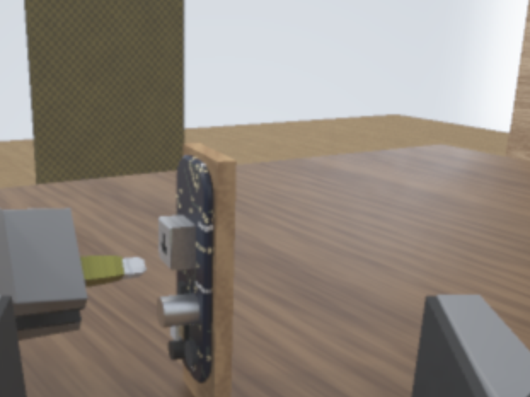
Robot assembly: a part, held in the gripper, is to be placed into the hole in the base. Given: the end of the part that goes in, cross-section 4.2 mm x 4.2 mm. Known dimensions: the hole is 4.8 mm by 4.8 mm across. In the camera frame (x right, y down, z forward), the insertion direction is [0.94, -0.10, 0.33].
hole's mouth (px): (164, 243)
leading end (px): (144, 266)
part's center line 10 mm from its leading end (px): (102, 270)
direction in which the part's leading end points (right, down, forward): [0.93, -0.11, 0.35]
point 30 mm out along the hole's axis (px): (41, 254)
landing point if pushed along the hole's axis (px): (172, 263)

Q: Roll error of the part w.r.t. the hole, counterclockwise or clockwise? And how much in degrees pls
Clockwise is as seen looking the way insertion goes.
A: Unclear from this view: somewhere between 4.0° clockwise and 42.0° counterclockwise. I'd look again from closer, or from another side.

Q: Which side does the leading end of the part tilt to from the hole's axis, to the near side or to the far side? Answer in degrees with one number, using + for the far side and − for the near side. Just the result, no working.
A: 0.9

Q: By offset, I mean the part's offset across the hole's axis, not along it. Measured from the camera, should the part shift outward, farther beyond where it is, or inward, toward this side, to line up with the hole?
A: Outward

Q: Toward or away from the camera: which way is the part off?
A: Toward the camera
